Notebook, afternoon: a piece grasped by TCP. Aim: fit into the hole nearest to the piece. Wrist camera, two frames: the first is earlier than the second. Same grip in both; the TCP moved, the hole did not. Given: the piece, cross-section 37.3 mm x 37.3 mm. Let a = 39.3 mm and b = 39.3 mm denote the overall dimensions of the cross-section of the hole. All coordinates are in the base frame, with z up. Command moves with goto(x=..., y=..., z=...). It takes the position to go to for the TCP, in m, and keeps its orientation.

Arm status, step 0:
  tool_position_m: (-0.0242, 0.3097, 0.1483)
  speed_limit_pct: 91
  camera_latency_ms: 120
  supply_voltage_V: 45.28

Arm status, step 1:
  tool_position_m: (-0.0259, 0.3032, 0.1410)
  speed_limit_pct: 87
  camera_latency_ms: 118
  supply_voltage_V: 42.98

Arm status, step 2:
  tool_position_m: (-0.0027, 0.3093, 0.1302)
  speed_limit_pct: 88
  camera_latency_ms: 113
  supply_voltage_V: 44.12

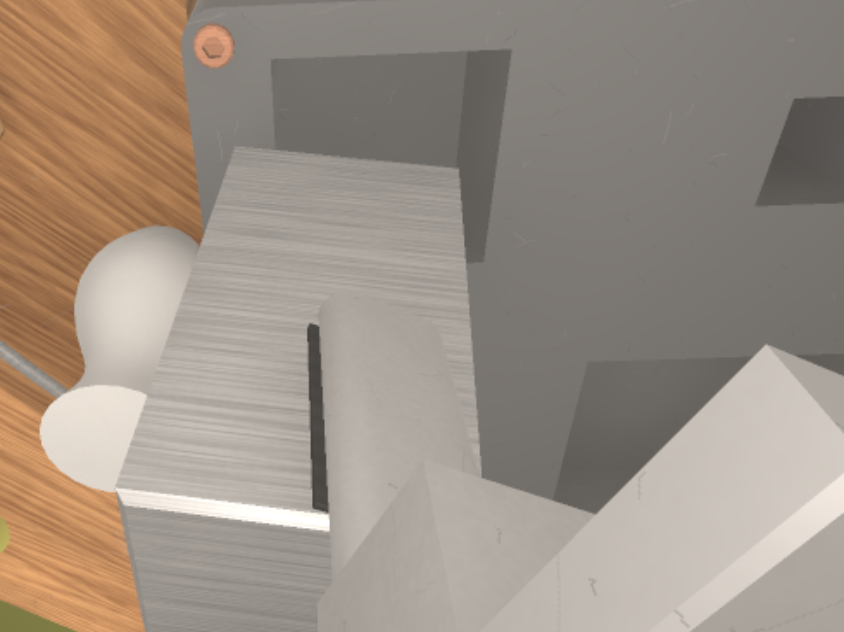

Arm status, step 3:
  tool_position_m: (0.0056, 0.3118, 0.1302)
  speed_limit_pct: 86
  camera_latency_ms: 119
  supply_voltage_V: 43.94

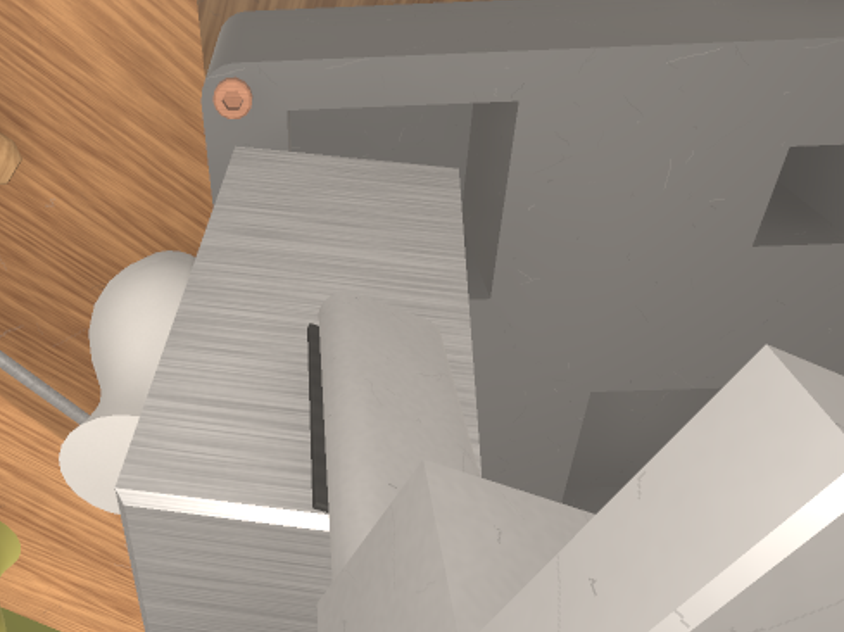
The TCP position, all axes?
(0.0056, 0.3118, 0.1302)

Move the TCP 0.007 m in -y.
goto(x=0.0056, y=0.3048, z=0.1302)

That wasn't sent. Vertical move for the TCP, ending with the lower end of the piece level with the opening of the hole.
goto(x=0.0056, y=0.3118, z=0.1256)
